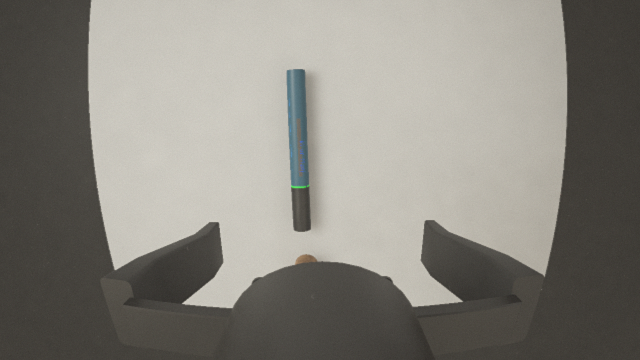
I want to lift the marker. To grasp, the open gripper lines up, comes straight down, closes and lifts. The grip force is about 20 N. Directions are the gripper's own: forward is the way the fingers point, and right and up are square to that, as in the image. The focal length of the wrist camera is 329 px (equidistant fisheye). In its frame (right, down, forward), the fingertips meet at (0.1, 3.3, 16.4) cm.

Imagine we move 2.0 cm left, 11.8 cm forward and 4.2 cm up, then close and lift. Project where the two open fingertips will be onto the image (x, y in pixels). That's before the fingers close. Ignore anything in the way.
(235, 140) and (359, 139)

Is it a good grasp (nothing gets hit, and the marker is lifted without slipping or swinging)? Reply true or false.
false
